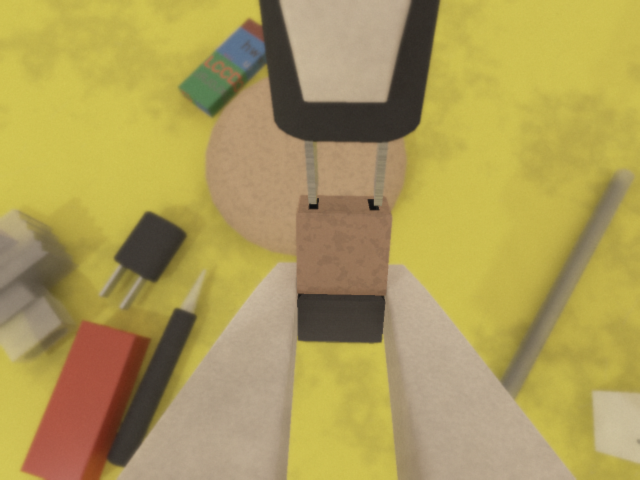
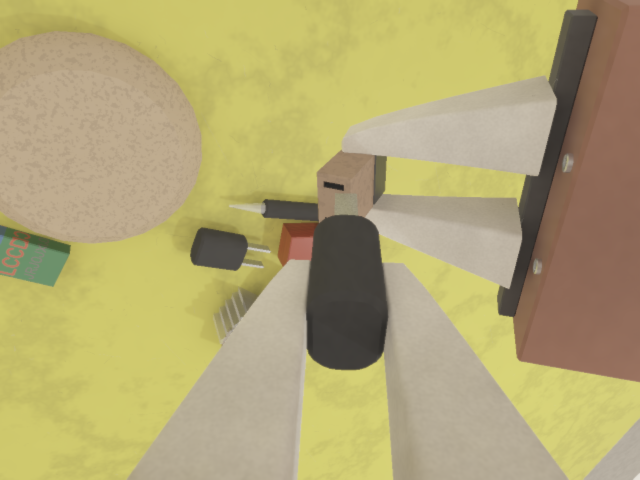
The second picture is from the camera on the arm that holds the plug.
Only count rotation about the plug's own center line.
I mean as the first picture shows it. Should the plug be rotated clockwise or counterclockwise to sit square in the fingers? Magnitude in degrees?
0.0 degrees
